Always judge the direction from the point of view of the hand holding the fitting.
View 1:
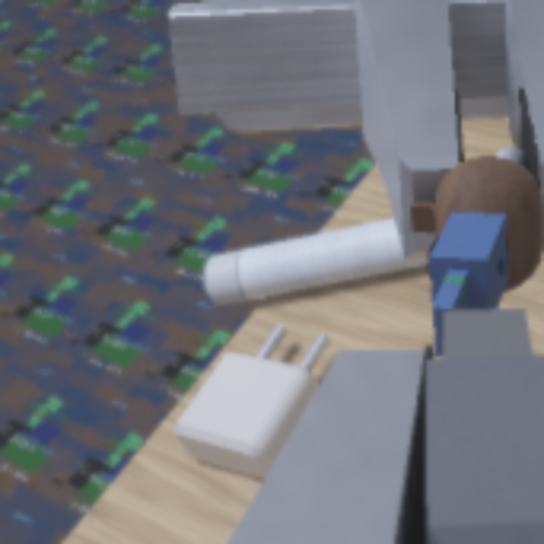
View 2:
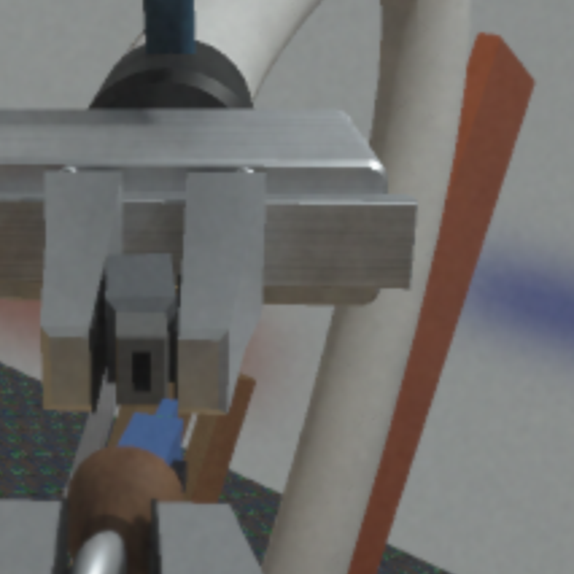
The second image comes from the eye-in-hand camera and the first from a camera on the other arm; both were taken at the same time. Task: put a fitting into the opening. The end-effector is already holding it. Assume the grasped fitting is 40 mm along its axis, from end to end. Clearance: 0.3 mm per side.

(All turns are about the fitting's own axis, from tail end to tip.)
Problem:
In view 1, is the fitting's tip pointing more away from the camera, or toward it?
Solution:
Toward
